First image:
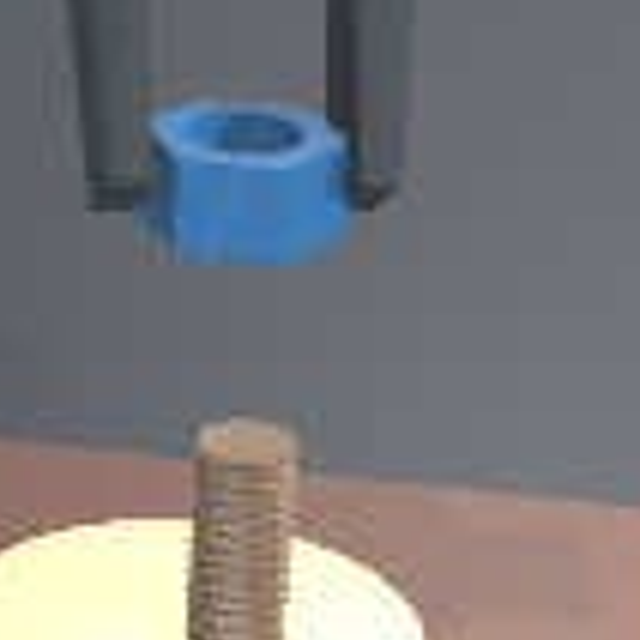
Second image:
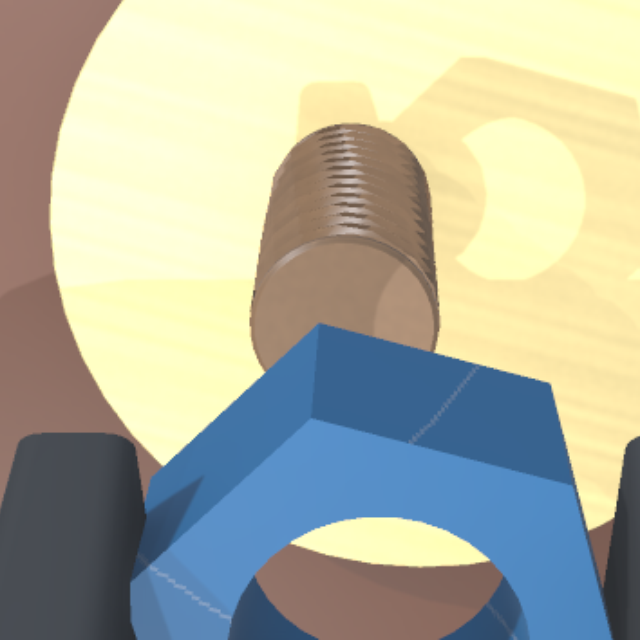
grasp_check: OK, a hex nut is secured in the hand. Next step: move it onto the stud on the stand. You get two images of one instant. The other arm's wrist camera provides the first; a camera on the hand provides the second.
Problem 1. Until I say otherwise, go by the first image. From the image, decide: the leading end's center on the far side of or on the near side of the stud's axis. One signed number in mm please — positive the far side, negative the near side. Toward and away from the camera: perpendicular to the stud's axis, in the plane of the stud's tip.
-0.3

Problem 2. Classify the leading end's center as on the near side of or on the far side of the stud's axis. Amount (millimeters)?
Near side, 0.3 mm

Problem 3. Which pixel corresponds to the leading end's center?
x=239, y=227

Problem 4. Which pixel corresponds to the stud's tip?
x=246, y=441

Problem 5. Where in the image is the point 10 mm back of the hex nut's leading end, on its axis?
x=244, y=134

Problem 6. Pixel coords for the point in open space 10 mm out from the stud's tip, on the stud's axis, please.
x=252, y=355

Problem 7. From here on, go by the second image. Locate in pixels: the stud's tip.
x=344, y=327

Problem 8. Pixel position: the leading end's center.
x=379, y=532

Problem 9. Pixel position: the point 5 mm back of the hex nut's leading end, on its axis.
x=379, y=588

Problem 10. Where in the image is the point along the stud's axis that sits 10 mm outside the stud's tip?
x=340, y=399

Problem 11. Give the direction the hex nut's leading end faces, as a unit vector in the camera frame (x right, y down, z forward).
[0.00, -0.22, 0.98]

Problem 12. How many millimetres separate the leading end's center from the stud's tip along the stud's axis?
24.4 mm

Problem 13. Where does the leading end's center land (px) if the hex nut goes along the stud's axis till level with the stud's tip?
x=379, y=328

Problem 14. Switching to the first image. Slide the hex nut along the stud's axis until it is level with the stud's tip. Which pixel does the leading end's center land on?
x=227, y=440

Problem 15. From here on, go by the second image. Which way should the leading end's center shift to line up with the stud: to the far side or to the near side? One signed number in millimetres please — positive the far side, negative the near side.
0.0

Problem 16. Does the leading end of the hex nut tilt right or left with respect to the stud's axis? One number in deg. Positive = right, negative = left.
0.0
